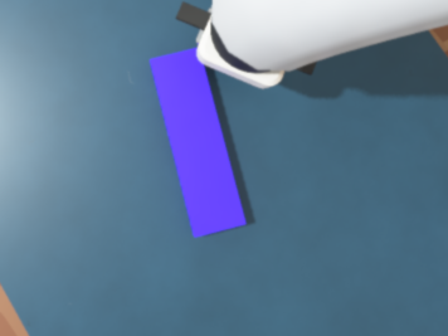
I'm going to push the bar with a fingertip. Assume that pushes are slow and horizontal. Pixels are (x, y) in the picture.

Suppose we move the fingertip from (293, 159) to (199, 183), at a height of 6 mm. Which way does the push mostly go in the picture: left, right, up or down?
left

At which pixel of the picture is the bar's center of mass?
(196, 139)

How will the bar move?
It slides, and turns clockwise by about 30° (seen from above).
